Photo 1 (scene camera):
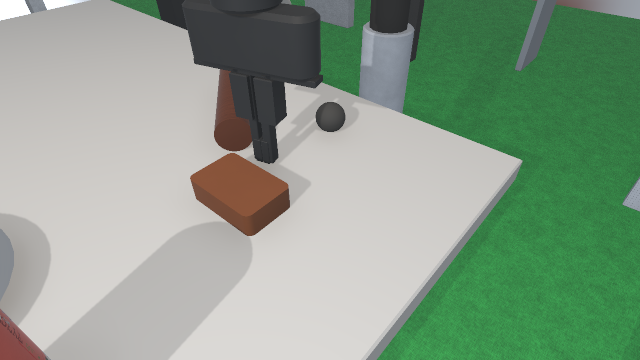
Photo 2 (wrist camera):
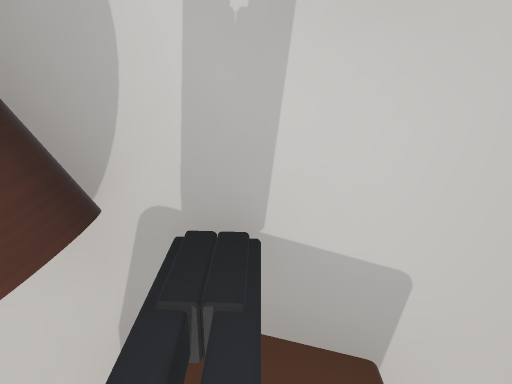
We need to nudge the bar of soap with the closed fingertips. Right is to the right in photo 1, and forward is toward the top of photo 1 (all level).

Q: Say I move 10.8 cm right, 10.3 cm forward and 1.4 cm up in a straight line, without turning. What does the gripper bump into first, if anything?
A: The ball
